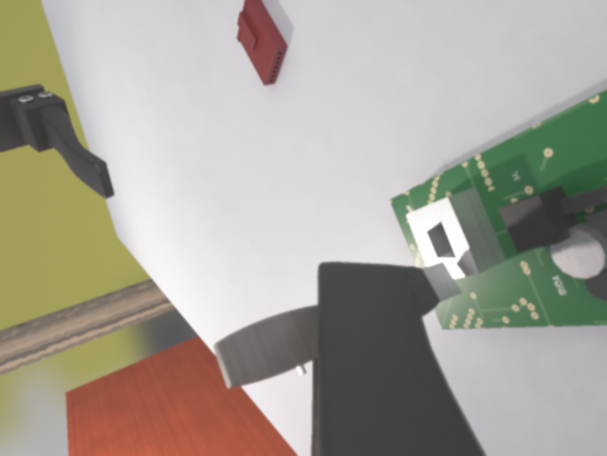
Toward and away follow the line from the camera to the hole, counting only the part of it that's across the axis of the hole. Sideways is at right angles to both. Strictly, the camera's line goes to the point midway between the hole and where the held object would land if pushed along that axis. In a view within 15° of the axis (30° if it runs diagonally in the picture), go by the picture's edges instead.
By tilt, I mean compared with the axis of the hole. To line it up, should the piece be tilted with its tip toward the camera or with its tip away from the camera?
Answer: Tilt it 7° with its tip toward the camera.

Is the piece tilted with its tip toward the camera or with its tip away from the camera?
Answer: It's tilted 7° with its tip away from the camera.

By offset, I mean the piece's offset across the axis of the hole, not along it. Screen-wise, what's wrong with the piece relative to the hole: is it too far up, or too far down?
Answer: It's too far down on the screen.

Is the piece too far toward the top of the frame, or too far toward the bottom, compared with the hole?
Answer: Too far toward the bottom

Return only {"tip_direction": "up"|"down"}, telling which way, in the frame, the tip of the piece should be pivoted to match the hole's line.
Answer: {"tip_direction": "up"}

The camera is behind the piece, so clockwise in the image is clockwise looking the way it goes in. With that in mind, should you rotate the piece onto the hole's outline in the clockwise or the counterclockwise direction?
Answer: Rotate it in the clockwise direction.

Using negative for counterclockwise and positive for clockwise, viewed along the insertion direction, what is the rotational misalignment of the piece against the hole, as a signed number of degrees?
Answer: -16°

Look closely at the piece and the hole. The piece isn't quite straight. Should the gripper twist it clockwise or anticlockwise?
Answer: clockwise
